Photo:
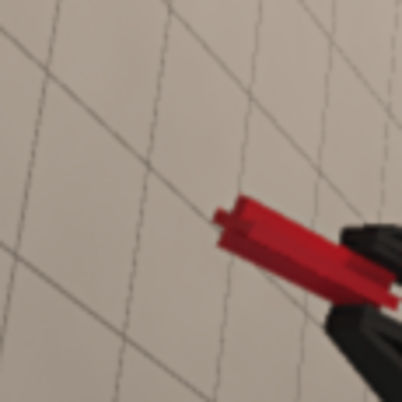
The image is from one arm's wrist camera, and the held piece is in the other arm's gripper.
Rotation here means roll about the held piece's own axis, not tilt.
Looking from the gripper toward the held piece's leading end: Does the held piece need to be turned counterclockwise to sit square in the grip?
No

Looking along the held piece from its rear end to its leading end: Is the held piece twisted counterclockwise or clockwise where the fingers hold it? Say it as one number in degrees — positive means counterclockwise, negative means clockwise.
18.7

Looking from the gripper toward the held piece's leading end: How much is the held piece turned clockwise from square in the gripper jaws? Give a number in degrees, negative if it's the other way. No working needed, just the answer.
-18.7
